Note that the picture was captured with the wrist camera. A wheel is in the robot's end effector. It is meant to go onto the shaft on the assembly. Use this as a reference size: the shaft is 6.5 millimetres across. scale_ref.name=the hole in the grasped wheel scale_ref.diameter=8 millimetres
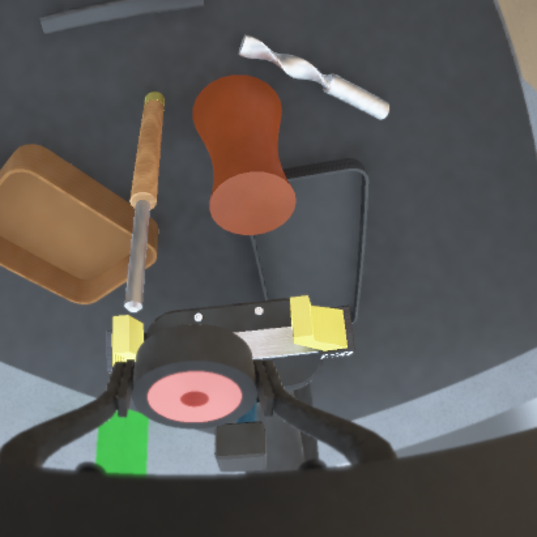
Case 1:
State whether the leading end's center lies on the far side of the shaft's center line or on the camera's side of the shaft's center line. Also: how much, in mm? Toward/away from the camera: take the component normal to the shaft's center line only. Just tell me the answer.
Camera's side, 15.9 mm
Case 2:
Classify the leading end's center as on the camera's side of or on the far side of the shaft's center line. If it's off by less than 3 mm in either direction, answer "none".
Camera's side
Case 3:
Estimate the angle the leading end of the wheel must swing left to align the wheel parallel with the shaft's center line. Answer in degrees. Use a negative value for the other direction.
1
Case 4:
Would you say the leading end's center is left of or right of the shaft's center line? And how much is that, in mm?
Right, 20.5 mm
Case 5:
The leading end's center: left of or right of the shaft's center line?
Right
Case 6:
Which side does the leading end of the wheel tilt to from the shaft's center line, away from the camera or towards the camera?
Away
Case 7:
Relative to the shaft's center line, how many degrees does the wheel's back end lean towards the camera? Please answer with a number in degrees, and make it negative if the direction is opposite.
13
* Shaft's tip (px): (133, 309)
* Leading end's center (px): (194, 361)
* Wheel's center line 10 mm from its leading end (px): (194, 389)
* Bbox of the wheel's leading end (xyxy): [136, 322, 252, 394]
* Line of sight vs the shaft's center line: 58°
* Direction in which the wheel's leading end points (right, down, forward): [0.00, -0.63, 0.78]
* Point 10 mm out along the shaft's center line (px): (131, 334)
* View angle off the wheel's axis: 52°
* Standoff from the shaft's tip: 27.4 mm
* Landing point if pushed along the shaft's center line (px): (193, 286)
